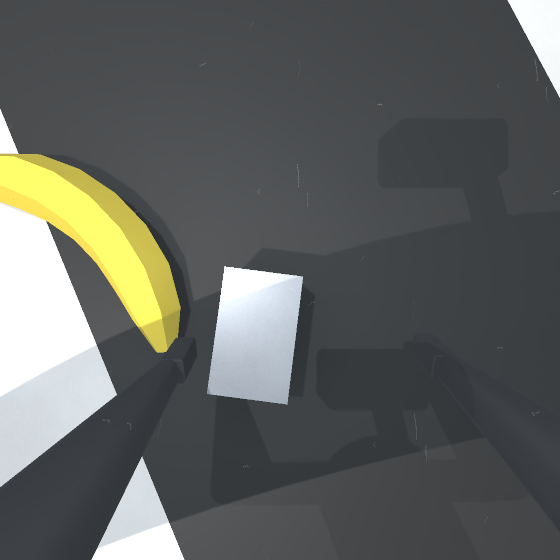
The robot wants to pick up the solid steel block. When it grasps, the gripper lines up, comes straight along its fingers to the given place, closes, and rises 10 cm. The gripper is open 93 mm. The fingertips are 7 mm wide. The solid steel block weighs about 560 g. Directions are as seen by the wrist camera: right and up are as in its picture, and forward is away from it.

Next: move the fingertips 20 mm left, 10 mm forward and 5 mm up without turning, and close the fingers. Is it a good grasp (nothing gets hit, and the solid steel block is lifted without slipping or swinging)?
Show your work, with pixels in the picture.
Open fingertips: (158, 331) and (358, 328)
Their height above the table: 27 mm
Way in: clear.
The fingers overlap it by 13 mm from their tips.
Width at the pads: 35 mm
Once gripped, the pads press on it about 10° from head-on.
Weight: about 560 g
Center of mass: (258, 330)
The pads can hold that.
Answer: Yes

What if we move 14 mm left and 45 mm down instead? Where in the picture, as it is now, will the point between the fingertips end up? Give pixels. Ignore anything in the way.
(271, 450)
